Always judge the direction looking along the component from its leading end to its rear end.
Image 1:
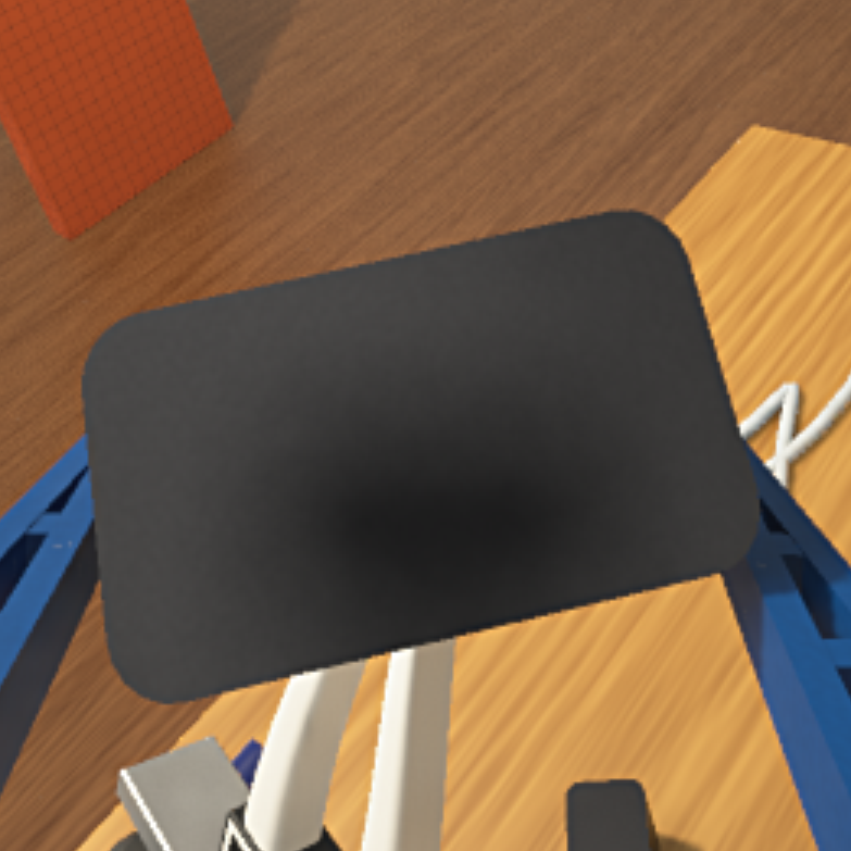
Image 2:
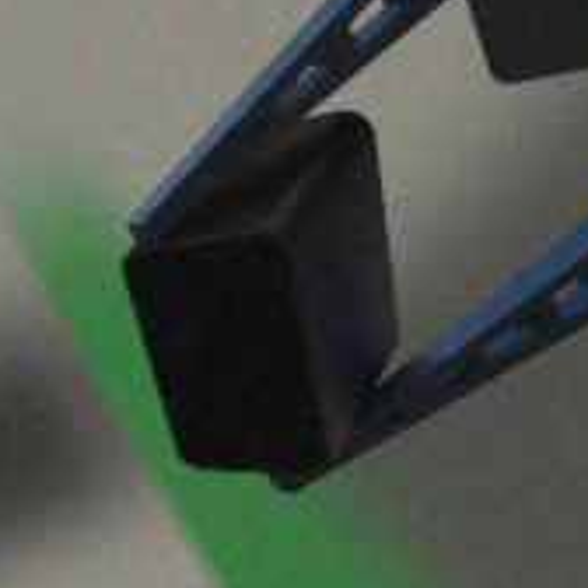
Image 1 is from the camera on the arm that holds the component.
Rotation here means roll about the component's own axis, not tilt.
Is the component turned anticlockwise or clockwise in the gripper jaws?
Clockwise
